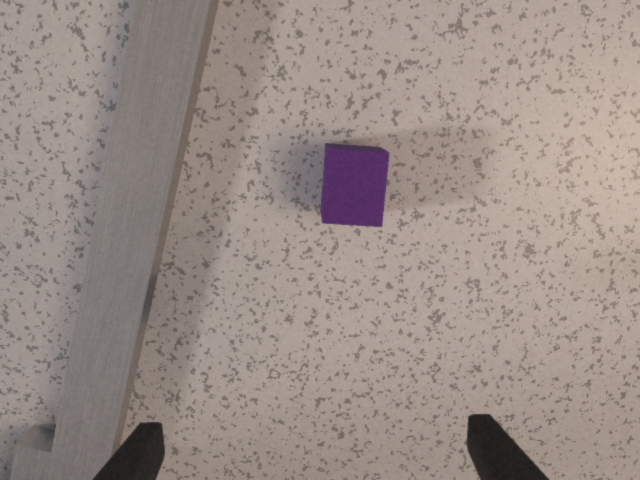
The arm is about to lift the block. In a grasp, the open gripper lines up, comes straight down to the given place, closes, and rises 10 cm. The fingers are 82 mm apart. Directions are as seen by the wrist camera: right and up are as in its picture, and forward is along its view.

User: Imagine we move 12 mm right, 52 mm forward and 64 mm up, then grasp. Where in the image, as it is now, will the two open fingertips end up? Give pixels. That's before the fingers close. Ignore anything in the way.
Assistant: (237, 212) and (459, 207)

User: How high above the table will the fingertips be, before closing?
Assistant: 23 mm

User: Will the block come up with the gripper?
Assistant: Yes

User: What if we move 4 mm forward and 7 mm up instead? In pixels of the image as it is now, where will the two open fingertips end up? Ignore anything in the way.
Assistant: (168, 408) and (462, 401)

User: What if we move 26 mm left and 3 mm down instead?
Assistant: (66, 450) and (371, 442)

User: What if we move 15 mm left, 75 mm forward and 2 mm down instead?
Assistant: (180, 374) and (379, 370)

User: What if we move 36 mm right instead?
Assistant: (298, 438) and (600, 430)

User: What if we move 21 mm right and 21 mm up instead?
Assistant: (243, 361) and (546, 355)

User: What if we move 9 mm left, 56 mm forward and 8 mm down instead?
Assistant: (185, 403) and (402, 398)

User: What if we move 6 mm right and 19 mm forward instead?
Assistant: (202, 416) and (470, 409)
